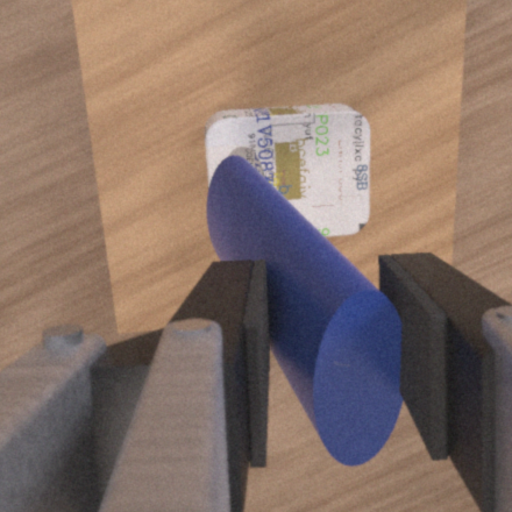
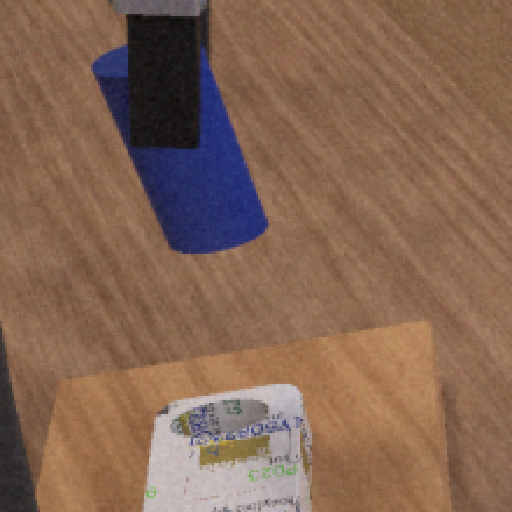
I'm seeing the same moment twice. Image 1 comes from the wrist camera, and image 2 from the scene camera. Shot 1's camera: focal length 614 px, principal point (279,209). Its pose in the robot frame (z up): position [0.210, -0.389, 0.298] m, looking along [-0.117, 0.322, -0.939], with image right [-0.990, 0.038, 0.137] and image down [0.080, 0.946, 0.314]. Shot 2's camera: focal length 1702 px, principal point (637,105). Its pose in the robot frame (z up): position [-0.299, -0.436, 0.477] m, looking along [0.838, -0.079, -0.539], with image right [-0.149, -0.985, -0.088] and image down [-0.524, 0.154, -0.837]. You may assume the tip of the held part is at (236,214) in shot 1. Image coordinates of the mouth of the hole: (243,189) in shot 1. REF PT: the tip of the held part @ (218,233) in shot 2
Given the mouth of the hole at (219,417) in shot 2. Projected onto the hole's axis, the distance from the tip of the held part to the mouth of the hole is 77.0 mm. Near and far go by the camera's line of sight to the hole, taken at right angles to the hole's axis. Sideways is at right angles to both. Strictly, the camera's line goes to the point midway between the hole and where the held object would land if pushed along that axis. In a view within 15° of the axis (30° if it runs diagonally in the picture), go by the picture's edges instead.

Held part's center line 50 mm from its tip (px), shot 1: (293,292)
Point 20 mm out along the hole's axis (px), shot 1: (248,204)
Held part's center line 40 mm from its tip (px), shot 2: (186,153)
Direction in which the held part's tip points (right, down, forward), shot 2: [0.10, 0.72, 0.68]
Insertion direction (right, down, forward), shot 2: [0.09, 0.84, 0.54]
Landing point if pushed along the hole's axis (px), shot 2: (263,396)
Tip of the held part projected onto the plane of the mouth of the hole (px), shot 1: (222,153)

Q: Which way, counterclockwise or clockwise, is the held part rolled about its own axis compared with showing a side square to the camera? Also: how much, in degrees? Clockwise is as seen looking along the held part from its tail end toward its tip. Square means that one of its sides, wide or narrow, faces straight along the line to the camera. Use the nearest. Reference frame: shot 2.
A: Clockwise, 16°

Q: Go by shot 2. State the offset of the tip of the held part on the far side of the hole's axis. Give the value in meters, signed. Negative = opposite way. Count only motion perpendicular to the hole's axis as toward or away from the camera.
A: 0.0040

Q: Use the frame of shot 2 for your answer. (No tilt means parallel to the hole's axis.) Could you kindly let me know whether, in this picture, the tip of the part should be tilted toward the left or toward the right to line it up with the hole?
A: The tip should be tilted toward the left.

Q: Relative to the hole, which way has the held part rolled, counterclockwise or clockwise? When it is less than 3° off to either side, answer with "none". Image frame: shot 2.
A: none

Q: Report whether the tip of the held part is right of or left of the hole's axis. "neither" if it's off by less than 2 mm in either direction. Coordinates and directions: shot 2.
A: Right

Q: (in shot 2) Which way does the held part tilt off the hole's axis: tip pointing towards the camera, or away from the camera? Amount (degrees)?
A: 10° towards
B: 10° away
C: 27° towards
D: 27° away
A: B
